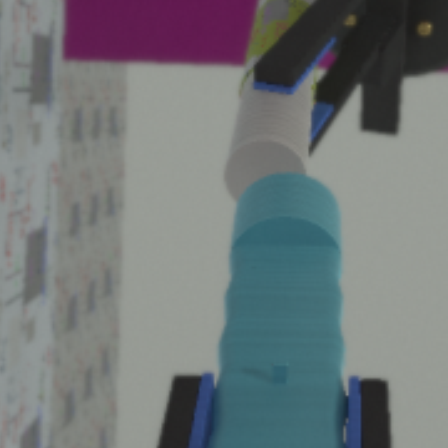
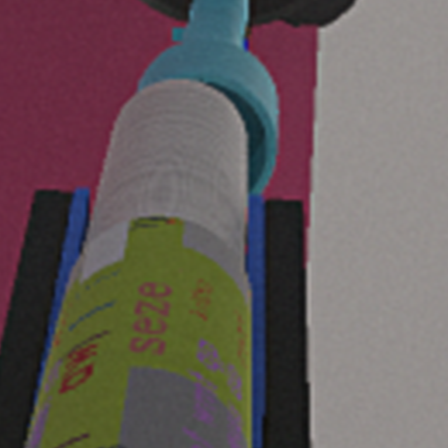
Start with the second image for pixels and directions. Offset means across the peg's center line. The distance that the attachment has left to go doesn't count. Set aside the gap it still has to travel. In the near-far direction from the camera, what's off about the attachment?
It's too far from the camera.

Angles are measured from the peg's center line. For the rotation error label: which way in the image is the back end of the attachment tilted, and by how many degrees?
Right, 2°

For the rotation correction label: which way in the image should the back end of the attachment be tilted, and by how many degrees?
Left, 2°

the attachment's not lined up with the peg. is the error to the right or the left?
to the right

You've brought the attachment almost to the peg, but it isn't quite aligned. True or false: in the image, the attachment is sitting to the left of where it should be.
False

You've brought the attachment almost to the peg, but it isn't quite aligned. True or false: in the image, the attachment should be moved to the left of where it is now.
True
